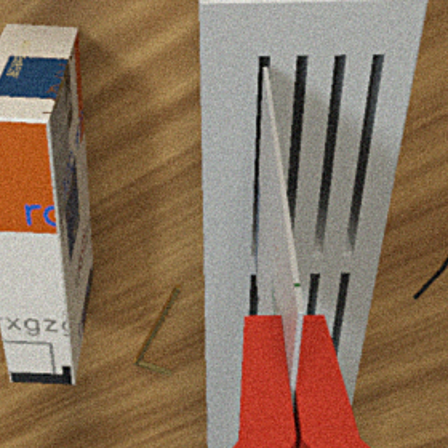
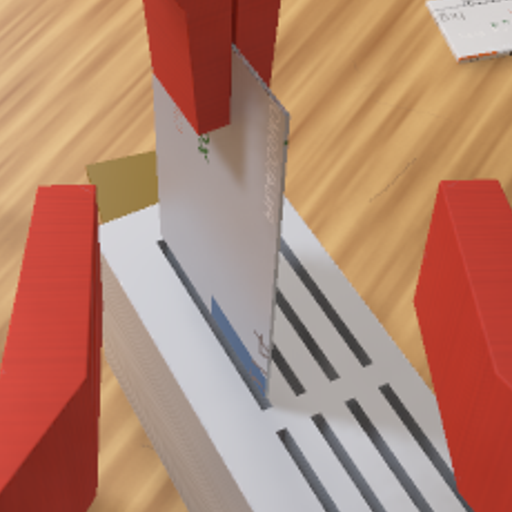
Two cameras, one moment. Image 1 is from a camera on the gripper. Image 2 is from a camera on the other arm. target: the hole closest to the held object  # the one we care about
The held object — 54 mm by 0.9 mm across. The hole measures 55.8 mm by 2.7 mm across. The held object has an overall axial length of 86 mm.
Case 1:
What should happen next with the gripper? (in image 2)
It's lined up and straight, so push it straight in.

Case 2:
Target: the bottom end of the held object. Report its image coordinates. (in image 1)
(260, 174)

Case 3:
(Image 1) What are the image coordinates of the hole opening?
(259, 167)

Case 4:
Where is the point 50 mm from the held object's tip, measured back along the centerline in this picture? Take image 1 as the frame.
(274, 299)

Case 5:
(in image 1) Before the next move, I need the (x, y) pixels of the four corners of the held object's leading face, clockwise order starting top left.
(263, 72), (267, 72), (258, 257), (255, 257)

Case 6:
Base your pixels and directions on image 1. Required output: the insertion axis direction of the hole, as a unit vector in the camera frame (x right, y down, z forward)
[0.00, -0.71, 0.70]

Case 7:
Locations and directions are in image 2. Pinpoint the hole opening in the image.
(211, 319)

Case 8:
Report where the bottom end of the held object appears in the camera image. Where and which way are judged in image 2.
(211, 311)

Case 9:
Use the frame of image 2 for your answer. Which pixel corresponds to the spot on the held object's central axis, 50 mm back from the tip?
(211, 162)

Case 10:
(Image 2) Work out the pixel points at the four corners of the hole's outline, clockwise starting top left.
(155, 241), (165, 238), (273, 406), (262, 411)

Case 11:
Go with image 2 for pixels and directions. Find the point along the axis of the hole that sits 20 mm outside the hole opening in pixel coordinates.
(211, 266)

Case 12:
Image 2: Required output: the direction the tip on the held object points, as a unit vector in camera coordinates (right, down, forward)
[0.05, 0.61, 0.79]

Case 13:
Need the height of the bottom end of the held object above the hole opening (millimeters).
3.4 mm

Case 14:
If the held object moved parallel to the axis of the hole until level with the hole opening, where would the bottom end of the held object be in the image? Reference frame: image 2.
(211, 319)

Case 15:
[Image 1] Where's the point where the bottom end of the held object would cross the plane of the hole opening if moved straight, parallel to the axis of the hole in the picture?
(259, 167)
